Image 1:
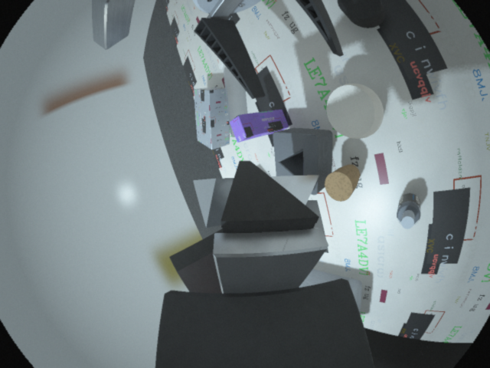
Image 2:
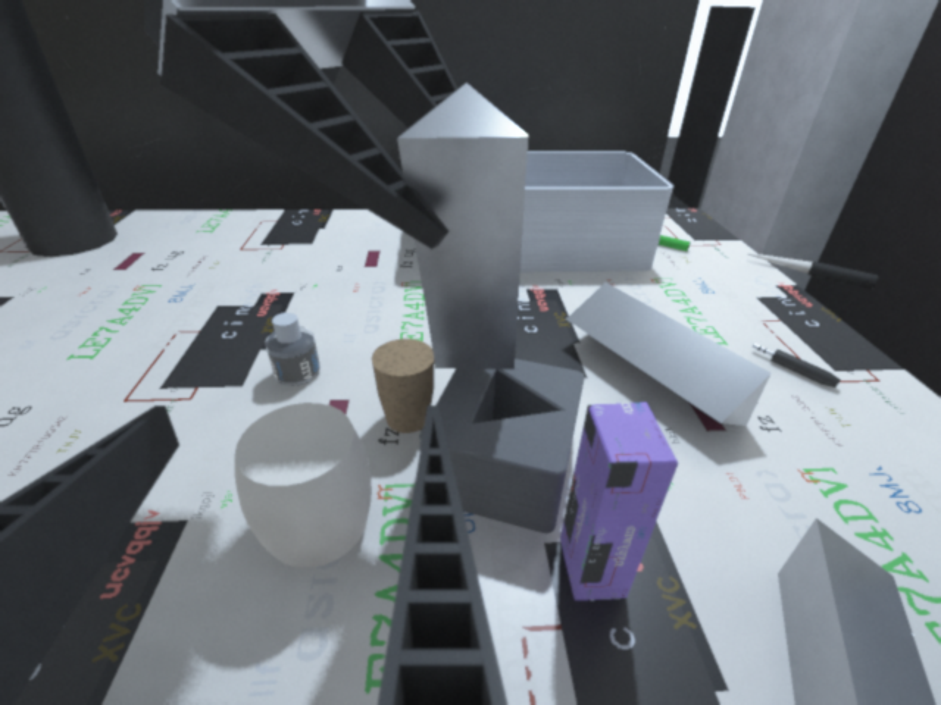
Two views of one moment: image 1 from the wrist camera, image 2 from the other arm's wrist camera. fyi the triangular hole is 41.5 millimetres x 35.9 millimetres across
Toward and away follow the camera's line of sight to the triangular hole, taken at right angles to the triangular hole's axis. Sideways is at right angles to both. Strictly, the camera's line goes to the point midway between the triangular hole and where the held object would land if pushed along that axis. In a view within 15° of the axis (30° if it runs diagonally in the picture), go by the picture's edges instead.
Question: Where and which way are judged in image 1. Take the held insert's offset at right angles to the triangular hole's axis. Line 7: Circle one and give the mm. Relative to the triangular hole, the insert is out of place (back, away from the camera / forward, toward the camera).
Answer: Forward, toward the camera, 8.0 mm

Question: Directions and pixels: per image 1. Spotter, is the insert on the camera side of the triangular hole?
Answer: Yes

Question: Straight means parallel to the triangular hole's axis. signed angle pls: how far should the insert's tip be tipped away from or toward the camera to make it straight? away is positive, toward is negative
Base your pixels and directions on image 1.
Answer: -8.9°

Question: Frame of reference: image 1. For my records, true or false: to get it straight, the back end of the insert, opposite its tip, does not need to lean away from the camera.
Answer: False

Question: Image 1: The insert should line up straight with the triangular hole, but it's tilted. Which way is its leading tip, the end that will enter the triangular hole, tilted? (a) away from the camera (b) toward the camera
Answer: a

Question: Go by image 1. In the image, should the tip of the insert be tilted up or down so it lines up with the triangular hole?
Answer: up

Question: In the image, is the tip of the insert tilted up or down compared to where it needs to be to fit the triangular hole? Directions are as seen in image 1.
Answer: down

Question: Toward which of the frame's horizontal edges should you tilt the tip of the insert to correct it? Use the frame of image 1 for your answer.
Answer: Toward the top edge

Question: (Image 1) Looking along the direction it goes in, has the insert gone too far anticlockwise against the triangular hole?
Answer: No

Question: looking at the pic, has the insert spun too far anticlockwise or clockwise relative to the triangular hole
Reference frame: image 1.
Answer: clockwise

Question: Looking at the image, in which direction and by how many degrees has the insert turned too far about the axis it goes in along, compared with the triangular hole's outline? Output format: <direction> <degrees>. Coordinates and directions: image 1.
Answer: clockwise 14.9

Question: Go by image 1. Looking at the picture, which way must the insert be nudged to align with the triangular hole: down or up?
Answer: Up

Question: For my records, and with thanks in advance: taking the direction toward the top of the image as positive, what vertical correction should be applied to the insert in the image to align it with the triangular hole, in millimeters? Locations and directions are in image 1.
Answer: +25.6 mm

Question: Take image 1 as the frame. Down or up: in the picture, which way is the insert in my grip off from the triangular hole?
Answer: down
